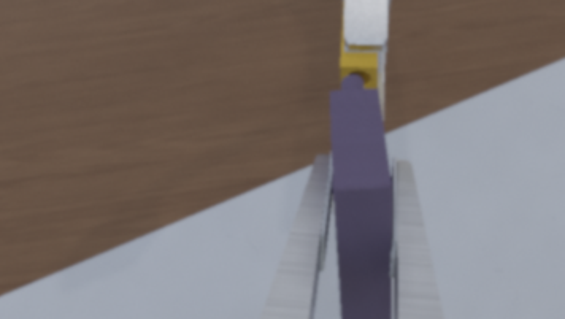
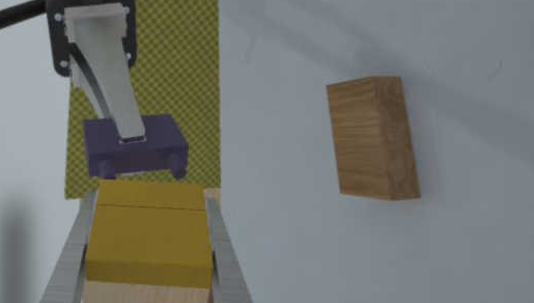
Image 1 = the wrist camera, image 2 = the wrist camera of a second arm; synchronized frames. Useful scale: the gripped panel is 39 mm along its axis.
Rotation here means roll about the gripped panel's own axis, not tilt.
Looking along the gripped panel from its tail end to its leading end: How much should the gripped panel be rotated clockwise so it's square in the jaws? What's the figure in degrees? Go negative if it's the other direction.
4
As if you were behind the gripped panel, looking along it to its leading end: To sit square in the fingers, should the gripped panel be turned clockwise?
Yes
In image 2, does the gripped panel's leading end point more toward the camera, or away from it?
Toward
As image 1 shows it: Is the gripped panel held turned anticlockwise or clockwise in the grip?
Anticlockwise
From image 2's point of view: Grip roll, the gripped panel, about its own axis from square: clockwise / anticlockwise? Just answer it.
Clockwise
